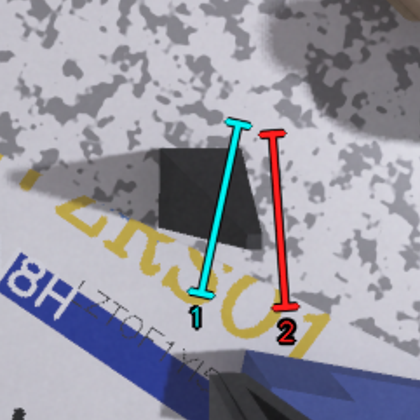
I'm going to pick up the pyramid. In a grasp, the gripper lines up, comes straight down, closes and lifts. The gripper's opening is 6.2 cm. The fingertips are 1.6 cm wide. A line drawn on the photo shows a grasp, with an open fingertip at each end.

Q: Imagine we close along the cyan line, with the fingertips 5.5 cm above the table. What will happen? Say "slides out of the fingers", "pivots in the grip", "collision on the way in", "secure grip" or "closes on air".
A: secure grip
